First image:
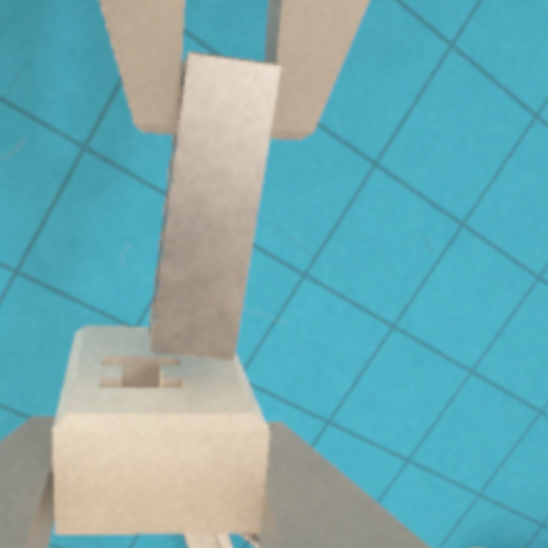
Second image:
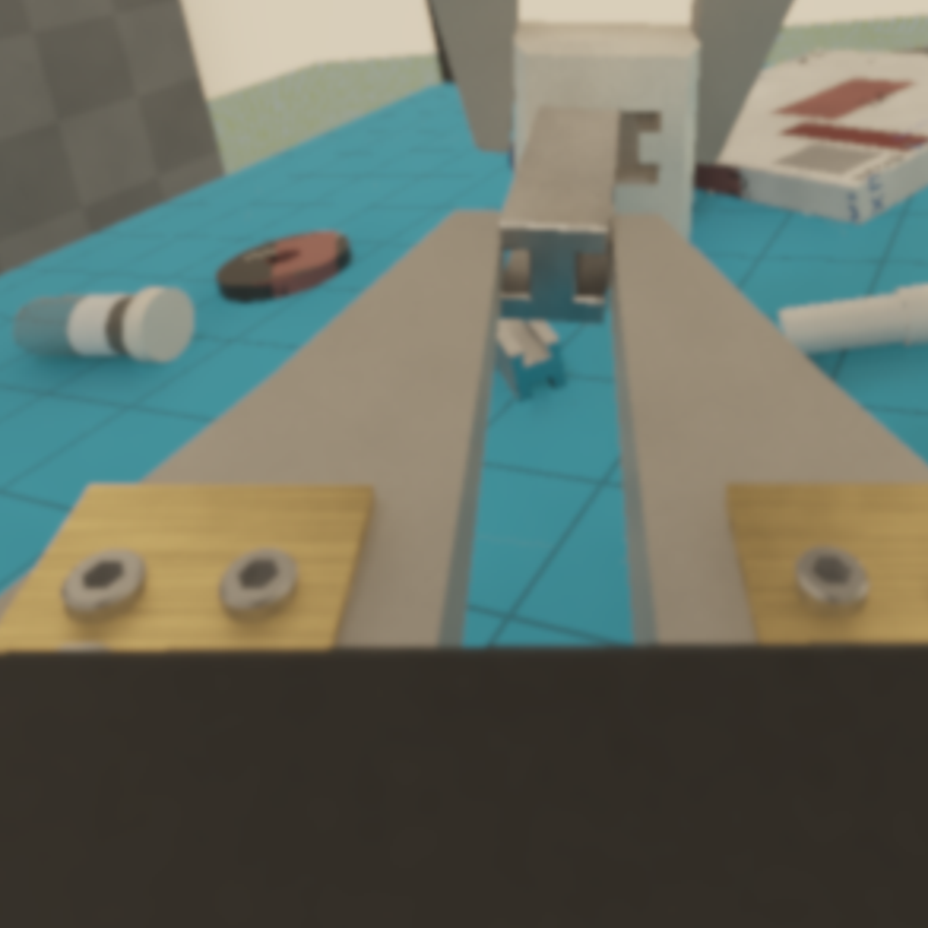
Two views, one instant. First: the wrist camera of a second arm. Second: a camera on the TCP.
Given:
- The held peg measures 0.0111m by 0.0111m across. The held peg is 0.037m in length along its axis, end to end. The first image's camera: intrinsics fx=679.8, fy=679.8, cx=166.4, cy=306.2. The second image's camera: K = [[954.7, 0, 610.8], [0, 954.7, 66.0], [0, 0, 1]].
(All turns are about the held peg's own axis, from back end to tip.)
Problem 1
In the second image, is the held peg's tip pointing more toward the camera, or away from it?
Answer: away
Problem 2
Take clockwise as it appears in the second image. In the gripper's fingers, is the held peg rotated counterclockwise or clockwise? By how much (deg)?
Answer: clockwise, 0.1°
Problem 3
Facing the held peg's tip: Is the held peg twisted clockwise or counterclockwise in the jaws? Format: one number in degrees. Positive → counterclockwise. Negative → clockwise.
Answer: 0.1
